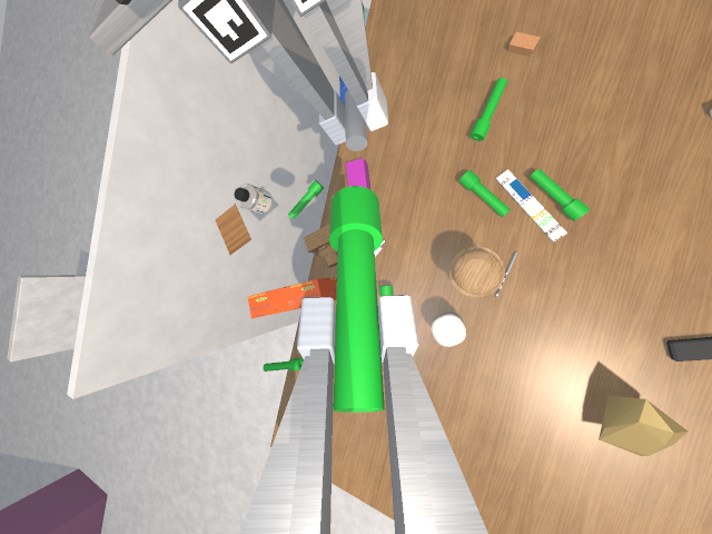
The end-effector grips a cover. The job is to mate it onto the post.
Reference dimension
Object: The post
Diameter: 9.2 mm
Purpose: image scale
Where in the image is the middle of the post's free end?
(356, 143)
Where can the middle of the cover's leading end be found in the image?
(355, 204)
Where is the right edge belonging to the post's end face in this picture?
(367, 143)
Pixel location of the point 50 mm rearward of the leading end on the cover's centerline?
(357, 326)
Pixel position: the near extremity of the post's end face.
(356, 135)
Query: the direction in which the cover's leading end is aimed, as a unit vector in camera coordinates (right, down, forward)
[-0.01, -0.84, 0.54]
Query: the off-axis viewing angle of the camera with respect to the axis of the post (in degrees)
48°
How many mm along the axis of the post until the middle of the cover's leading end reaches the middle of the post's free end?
29 mm
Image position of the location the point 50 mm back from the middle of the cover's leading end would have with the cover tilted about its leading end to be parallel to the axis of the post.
(360, 335)
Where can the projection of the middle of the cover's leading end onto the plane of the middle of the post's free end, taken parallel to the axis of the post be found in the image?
(352, 143)
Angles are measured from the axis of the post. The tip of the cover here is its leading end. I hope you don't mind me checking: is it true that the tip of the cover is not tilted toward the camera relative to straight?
Yes
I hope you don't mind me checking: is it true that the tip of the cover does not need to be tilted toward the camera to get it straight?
No
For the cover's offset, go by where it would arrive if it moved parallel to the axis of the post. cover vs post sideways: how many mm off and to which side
2 mm, left
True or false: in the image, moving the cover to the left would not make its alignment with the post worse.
False
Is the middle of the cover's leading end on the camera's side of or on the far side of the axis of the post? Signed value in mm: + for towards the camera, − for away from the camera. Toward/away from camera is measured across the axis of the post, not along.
0
